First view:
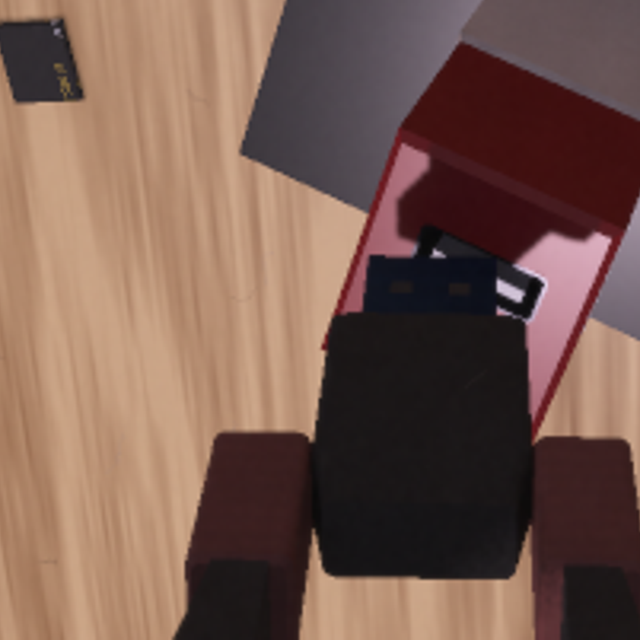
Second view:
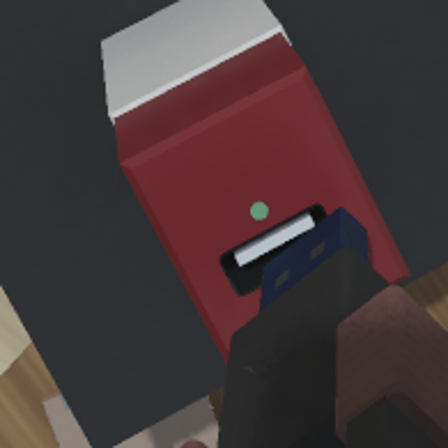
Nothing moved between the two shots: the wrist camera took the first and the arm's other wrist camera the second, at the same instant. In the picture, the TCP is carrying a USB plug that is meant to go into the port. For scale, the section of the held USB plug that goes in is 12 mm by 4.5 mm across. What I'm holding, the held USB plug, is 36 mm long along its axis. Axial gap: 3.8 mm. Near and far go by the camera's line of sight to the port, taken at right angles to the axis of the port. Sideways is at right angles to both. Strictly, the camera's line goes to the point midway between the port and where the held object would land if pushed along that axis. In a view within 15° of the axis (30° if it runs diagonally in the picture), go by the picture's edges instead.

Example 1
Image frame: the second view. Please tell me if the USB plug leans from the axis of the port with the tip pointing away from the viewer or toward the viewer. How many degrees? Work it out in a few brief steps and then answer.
Tip at [315, 248]
30 mm back along its center line: [307, 431]
If it were straight, that would be at [371, 363]
The difference has a component of 38.7 px away from the viewer
At about 10.28 px/mm, that's 38.7 / 10.28 = 3.8 mm
Its back end leans asin(3.8 / 30) = 7° that way, so its tip points toward the viewer
So: 7° toward
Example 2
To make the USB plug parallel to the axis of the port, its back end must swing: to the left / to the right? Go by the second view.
Right
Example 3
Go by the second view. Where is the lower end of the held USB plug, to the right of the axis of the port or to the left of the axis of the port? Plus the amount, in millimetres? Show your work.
Tip at [315, 248], port at [279, 249]
Gap along the axis ≈ 3.8 mm
Pushed straight in, it lands at [309, 237]
Its miss has a component of 32.5 px to the right
Scale that way ≈ 8.87 px/mm
Offset = 32.5 / 8.87 = 3.7 mm
So: 3.7 mm right
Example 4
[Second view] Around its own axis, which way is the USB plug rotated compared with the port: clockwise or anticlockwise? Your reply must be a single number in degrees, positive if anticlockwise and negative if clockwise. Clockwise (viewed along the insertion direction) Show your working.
Across its tip, its midline runs from [275, 280] to [355, 217]
Matched to the port, that would run from [266, 268] to [364, 229]
So it's rolled about 18° anticlockwise
So: +18
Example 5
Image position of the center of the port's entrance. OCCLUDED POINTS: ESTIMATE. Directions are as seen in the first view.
[477, 273]
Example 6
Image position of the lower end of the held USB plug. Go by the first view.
[431, 275]
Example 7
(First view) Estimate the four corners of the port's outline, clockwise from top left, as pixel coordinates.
[425, 225], [545, 281], [529, 321], [410, 265]
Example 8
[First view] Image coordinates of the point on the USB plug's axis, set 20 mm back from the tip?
[425, 407]
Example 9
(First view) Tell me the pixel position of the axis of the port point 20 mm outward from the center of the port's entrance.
[410, 400]
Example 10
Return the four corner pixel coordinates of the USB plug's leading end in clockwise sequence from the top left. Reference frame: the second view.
[262, 267], [341, 203], [368, 230], [289, 292]
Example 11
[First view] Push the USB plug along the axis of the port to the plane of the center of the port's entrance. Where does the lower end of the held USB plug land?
[444, 254]
